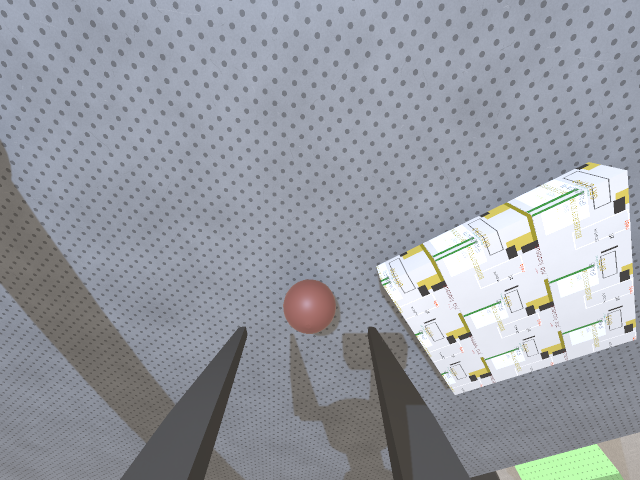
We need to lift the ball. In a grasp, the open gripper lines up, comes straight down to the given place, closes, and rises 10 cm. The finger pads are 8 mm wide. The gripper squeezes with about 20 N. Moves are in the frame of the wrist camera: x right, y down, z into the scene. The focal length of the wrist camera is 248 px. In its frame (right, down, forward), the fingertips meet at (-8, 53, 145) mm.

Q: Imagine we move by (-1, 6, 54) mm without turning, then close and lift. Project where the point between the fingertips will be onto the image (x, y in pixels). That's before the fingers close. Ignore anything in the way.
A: (308, 313)

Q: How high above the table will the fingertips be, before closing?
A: 25 mm

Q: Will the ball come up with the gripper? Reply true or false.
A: true
